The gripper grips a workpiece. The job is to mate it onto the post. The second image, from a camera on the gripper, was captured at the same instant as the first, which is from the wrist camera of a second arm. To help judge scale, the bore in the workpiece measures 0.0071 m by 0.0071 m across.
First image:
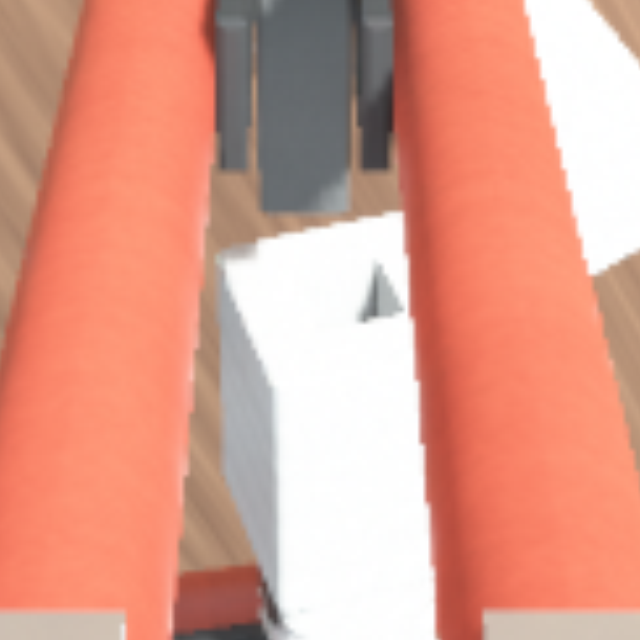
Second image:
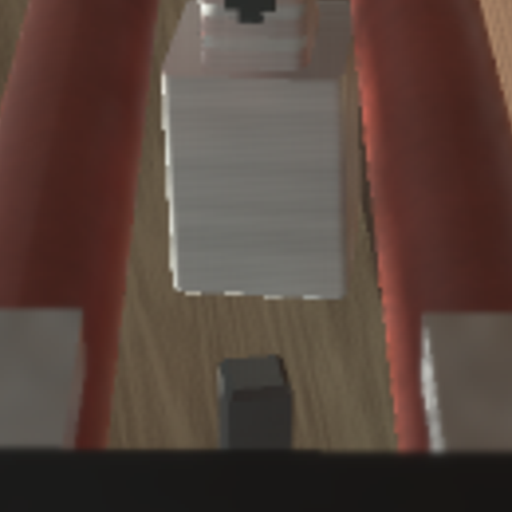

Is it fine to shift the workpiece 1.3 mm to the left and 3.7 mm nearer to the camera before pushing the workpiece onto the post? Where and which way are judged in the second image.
Not yet. Swing the workpiece's tail end 2.2° to the right, pivoting on its leading end. Twist it 17.4° anticlockwise, as seen from its tail end. Then make that move, and push it straight on.
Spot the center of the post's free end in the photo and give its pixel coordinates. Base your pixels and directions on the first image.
(304, 191)
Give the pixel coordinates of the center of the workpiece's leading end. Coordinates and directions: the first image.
(348, 293)
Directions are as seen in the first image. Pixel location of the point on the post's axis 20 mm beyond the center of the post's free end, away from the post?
(304, 391)
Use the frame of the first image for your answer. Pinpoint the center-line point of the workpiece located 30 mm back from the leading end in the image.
(347, 575)
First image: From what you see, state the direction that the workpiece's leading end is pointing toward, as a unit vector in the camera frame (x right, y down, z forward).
[-0.01, -0.85, -0.53]
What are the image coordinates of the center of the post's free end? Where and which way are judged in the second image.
(255, 371)
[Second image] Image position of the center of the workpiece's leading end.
(269, 248)
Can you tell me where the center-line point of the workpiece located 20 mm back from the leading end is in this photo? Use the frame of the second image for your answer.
(263, 66)
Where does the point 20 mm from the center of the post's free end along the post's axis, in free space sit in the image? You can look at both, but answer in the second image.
(256, 194)
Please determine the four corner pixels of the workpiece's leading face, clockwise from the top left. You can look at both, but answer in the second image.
(199, 199), (361, 206), (347, 302), (171, 293)
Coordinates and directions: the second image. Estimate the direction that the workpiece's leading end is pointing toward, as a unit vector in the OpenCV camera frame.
[0.04, 0.95, 0.31]
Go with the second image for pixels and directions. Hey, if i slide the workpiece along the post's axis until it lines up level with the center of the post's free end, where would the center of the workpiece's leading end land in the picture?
(269, 349)
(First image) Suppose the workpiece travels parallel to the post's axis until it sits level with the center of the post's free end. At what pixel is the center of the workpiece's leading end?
(350, 174)
